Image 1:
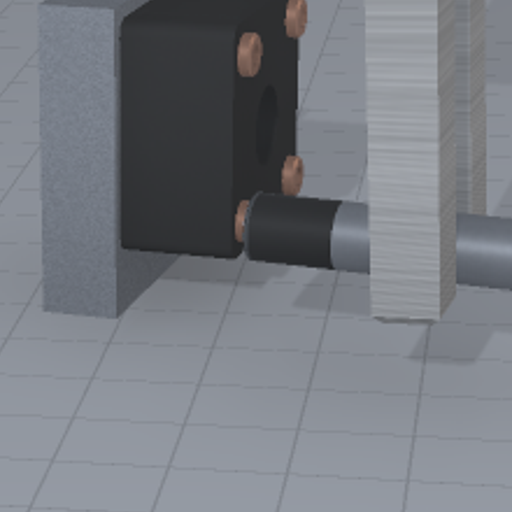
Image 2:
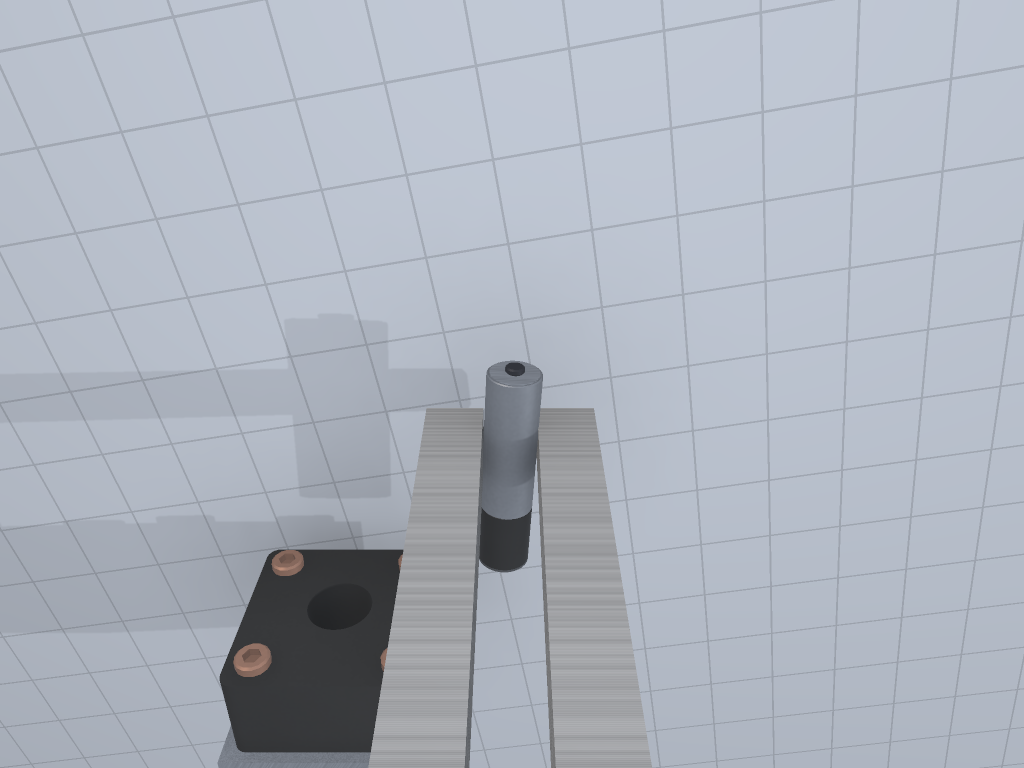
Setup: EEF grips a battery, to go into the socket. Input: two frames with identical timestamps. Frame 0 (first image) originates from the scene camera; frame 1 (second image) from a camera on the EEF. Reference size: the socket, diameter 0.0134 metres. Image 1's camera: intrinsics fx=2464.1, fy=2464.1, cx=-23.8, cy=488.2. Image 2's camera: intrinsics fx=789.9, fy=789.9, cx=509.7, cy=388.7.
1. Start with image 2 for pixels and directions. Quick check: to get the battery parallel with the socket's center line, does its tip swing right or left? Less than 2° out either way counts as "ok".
Right
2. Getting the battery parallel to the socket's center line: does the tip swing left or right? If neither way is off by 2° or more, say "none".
Right
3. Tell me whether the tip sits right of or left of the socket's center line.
Right
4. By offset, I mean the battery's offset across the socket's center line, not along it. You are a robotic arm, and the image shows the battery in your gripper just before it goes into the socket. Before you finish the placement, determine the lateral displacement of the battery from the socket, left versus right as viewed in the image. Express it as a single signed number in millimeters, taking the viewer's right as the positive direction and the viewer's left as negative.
+34.6 mm
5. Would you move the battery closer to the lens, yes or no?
Yes
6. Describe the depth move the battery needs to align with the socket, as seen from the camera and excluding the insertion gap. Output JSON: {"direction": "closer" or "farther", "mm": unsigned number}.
{"direction": "closer", "mm": 1.5}
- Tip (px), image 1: [252, 226]
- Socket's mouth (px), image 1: [266, 125]
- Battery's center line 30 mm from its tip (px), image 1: [444, 247]
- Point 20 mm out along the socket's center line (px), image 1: [386, 134]
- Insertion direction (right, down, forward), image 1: [-0.93, -0.12, 0.35]
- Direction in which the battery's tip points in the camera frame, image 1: [-0.91, -0.15, 0.40]
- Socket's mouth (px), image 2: [339, 605]
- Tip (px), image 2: [503, 556]
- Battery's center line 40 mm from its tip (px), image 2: [513, 391]
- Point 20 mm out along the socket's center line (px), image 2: [329, 530]
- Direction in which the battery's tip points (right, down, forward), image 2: [-0.05, 0.87, 0.48]
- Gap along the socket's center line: 7.6 mm
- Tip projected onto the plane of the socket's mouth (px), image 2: [503, 583]
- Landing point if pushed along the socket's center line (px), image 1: [205, 222]
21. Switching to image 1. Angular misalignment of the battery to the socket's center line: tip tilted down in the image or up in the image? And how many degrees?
Up, 1°
